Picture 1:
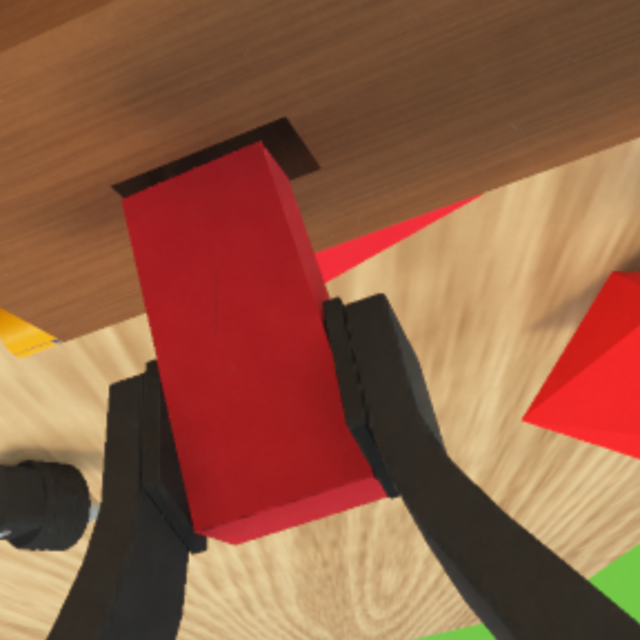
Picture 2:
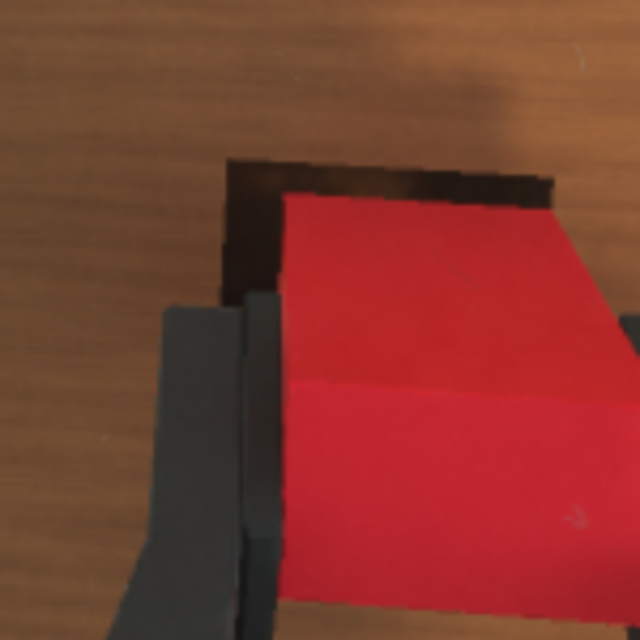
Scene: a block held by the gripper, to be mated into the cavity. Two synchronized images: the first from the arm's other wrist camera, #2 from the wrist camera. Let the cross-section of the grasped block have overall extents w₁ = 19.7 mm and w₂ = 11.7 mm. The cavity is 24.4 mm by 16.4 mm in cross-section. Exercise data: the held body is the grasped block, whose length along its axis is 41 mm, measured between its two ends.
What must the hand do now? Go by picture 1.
Move the block 2.0 mm to the right. Then slide it straight in.

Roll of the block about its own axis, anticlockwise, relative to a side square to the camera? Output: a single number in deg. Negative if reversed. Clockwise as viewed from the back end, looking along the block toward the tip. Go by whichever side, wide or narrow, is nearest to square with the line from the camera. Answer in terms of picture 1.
+14
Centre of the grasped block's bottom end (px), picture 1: [205, 187]
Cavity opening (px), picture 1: [218, 177]
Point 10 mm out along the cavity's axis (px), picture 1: [236, 245]
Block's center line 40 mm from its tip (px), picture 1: [296, 505]
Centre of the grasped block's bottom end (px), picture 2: [413, 279]
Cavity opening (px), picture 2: [384, 276]
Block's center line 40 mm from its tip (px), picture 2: [469, 498]
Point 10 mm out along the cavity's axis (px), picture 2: [397, 316]
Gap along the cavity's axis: 0.7 mm
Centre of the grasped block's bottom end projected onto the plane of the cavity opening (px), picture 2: [412, 276]
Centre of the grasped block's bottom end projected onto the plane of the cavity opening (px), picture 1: [204, 183]
